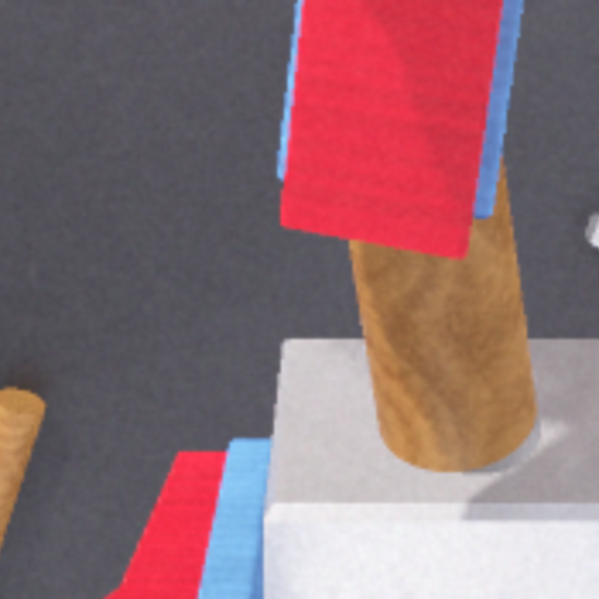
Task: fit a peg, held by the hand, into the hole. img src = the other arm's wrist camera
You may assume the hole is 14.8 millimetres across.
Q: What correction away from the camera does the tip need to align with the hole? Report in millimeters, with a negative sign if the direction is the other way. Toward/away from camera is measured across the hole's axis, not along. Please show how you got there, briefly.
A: Tip at (457, 412), hole at (470, 423)
Gap along the axis ≈ 16.0 mm
Pushed straight in, it lands at (455, 576)
Its miss has a component of 152.7 px towards the camera
Scale that way ≈ 7.66 px/mm
Offset = 152.7 / 7.66 = 19.9 mm
Answer: 19.9
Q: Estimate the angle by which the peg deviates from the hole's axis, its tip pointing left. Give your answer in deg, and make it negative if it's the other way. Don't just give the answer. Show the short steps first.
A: Tip at (457, 412)
10 mm back along its center line: (441, 308)
If it were straight, that would be at (458, 306)
The difference has a component of 16.8 px left
At about 11.66 px/mm, that's 16.8 / 11.66 = 1.4 mm
Its back end leans asin(1.4 / 10) = 8° that way, so its tip points right
Answer: -8
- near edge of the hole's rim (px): (470, 474)
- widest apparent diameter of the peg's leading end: 159 px
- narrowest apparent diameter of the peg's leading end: 111 px
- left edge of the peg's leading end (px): (378, 417)
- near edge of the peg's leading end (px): (456, 472)
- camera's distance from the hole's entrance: 14.1 cm
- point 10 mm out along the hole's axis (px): (472, 336)
